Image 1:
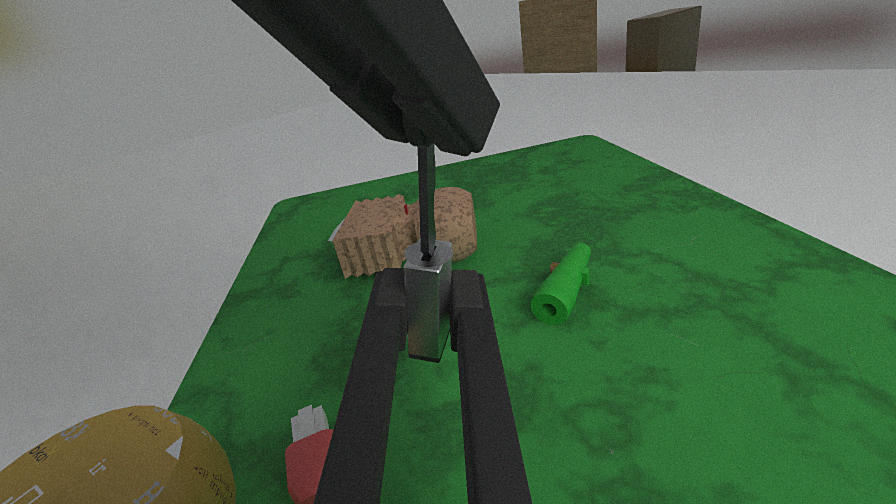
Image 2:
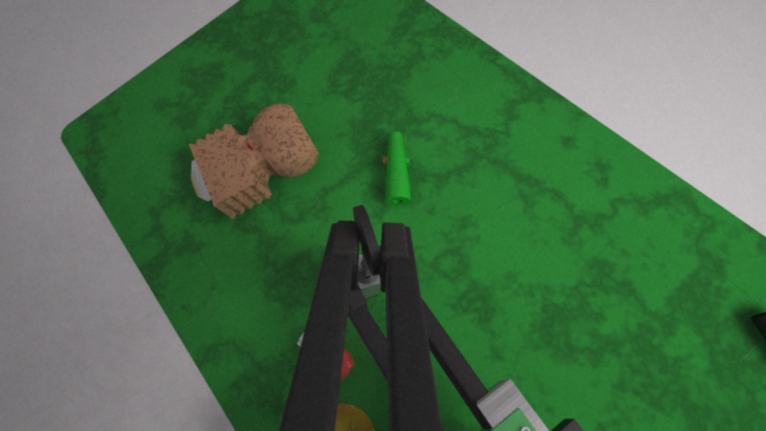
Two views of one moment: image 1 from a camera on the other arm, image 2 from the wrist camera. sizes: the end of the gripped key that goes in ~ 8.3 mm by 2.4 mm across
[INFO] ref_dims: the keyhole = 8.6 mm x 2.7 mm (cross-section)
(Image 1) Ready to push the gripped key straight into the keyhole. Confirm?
Yes. It's lined up and straight, so guide it straight in.
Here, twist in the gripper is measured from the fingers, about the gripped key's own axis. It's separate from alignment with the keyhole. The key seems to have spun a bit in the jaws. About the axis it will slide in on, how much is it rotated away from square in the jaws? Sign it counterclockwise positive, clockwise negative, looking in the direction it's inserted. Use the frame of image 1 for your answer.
20°
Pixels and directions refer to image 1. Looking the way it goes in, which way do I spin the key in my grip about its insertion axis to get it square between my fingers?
Clockwise
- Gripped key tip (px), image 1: (428,253)
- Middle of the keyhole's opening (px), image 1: (428,253)
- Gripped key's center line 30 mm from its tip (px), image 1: (426,154)
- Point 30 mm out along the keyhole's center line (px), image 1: (427,154)
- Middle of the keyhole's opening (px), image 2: (365,269)
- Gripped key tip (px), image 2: (366,269)
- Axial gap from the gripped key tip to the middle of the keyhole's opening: 0.2 mm
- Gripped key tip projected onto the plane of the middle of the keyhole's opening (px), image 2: (366,269)
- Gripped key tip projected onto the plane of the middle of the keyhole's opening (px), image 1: (428,253)
